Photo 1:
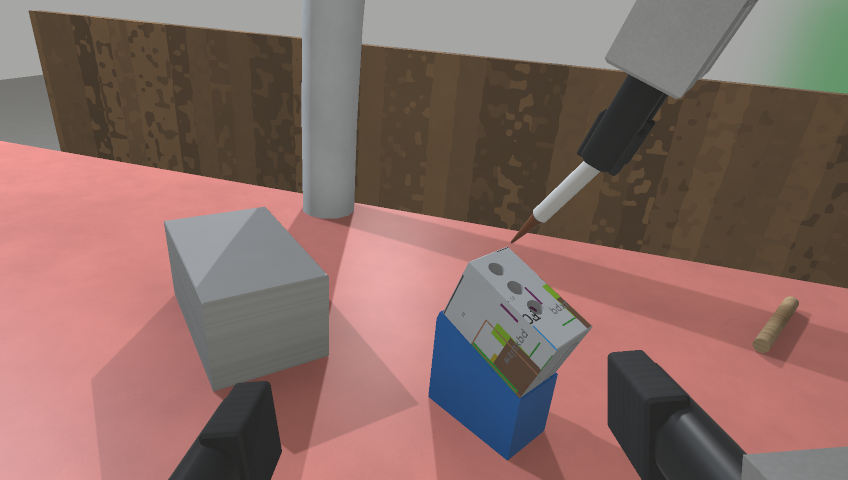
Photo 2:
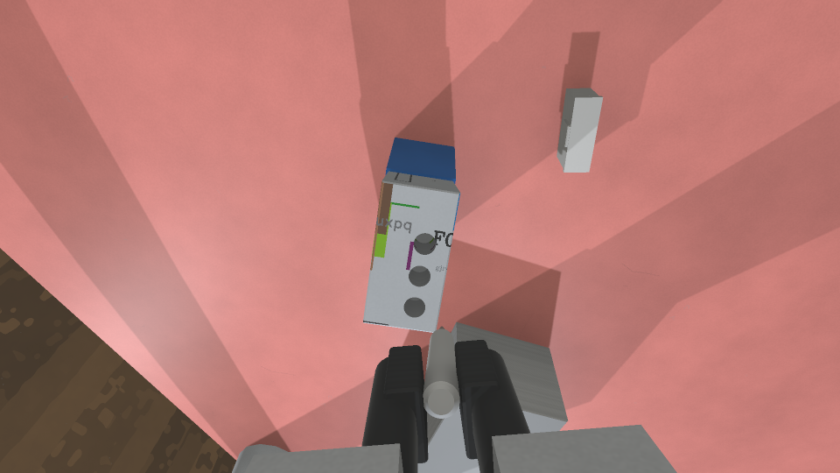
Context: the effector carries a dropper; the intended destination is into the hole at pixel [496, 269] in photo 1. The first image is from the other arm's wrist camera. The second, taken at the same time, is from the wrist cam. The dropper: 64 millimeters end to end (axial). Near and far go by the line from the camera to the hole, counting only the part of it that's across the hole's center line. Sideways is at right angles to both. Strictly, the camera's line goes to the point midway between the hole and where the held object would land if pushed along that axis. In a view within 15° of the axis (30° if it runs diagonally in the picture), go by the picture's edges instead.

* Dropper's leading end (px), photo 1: [511, 242]
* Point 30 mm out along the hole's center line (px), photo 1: [525, 218]
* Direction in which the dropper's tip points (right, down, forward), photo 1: [-0.49, 0.58, 0.65]
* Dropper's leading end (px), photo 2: [441, 327]
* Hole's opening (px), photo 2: [414, 307]
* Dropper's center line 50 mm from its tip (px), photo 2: [441, 376]
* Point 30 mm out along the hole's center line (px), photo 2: [413, 346]
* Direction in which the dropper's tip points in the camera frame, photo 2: [0.05, 0.00, 1.00]
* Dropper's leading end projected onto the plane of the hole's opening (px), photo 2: [438, 301]
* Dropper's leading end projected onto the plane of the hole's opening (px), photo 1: [490, 280]
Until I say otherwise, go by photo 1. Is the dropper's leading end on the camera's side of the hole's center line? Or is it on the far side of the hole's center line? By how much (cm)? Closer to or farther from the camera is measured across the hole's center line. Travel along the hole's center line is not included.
Camera's side, 0.92 cm
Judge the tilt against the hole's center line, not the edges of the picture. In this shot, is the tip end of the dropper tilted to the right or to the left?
It's tilted to the left.
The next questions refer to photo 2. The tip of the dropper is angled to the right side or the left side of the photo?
It is angled to the right side.
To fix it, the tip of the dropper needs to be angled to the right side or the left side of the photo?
It needs to be angled to the left side.
